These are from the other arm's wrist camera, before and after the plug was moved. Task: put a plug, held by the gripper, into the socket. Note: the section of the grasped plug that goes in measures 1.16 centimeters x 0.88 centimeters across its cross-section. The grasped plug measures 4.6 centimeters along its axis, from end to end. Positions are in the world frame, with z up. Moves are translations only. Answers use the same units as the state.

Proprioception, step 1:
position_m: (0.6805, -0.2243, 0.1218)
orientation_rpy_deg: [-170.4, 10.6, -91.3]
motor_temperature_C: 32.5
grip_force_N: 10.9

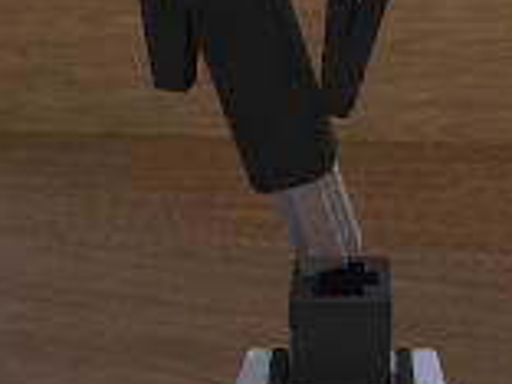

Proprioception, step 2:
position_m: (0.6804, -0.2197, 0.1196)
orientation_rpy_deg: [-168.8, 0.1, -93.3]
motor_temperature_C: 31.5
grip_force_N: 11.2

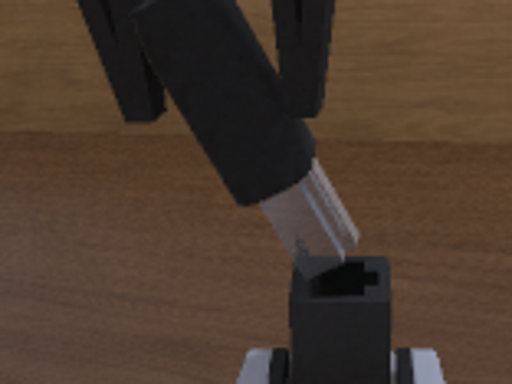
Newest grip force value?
11.2 N
